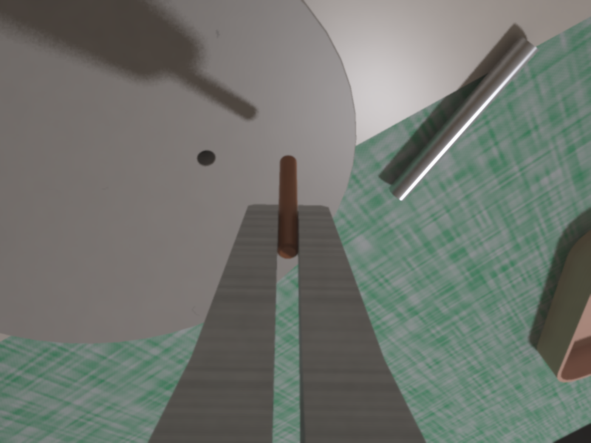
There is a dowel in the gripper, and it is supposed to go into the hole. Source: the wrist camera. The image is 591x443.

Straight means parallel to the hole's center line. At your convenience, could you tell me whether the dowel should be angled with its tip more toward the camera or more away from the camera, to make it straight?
Toward
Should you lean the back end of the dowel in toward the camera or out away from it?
away
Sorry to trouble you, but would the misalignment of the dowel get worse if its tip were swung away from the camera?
Yes
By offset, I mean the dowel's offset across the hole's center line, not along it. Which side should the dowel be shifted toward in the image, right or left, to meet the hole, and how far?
Left, 21.4 mm
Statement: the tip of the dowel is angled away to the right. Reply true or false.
true
